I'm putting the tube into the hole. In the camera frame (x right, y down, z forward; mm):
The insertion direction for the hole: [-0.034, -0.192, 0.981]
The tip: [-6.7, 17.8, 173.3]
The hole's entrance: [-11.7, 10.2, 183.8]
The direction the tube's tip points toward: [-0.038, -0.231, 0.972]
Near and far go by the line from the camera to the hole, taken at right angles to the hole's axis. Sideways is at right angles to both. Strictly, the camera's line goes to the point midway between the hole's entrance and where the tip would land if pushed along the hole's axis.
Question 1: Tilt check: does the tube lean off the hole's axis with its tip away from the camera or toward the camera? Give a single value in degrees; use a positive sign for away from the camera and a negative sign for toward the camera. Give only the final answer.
-2
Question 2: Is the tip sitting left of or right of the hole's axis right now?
right
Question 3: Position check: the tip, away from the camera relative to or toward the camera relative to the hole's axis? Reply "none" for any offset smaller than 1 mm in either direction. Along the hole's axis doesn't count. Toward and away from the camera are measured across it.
away
